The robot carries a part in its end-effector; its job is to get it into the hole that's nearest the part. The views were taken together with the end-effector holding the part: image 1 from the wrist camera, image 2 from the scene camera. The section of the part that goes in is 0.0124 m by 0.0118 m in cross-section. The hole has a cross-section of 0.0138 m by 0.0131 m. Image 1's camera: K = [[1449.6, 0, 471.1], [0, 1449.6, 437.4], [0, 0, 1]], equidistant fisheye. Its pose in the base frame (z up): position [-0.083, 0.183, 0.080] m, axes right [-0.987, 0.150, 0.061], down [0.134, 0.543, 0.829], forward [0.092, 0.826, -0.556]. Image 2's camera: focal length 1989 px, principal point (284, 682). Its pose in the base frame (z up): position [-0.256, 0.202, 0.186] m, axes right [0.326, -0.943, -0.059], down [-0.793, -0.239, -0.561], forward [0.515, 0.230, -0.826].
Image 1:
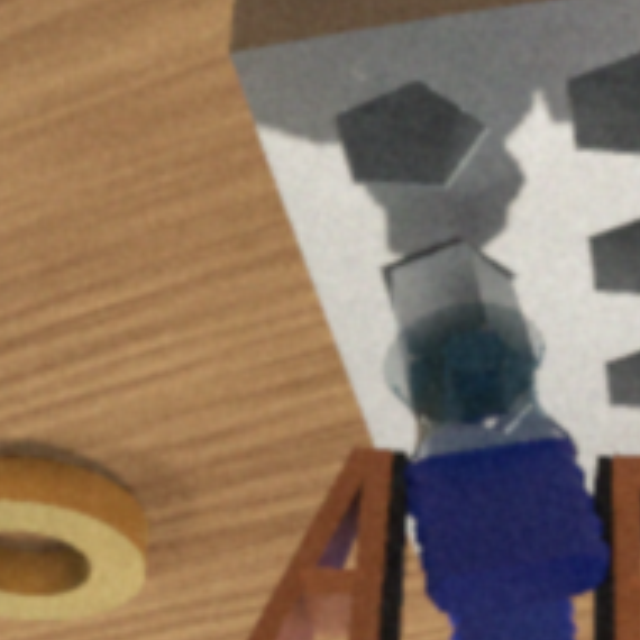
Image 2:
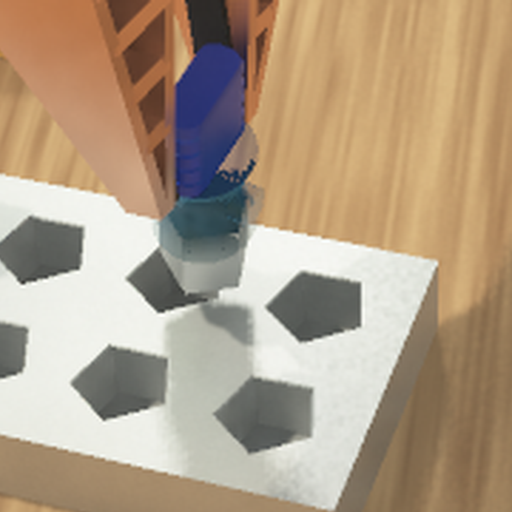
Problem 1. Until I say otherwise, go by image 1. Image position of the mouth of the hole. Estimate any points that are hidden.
(446, 286)
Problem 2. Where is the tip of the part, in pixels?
(446, 290)
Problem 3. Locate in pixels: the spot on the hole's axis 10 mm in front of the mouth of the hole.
(451, 364)
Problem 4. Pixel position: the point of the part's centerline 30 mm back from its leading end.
(506, 530)
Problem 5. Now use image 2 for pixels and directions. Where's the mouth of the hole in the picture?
(177, 276)
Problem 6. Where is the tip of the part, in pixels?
(206, 261)
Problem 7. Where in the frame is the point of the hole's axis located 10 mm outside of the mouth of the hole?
(169, 224)
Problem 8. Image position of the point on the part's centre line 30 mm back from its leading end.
(201, 117)
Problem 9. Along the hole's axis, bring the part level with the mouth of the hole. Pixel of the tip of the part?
(209, 287)
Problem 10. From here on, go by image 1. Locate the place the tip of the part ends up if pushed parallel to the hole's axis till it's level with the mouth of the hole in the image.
(444, 252)
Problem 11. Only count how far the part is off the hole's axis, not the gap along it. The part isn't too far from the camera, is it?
No, it isn't.
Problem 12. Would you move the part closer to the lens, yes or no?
No
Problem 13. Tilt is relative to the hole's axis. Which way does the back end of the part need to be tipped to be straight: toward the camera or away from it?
The back end needs to be tipped away from the camera.
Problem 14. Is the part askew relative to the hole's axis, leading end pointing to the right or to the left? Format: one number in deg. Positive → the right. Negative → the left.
-7
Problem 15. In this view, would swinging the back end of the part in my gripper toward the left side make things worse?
No
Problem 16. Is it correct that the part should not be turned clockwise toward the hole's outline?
Yes
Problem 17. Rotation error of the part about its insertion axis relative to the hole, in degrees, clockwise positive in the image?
+8
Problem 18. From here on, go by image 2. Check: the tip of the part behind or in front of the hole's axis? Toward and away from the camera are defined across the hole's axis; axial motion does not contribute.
in front
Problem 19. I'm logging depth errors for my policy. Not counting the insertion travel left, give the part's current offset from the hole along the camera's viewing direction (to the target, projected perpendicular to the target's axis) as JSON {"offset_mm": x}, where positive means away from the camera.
{"offset_mm": -2.9}
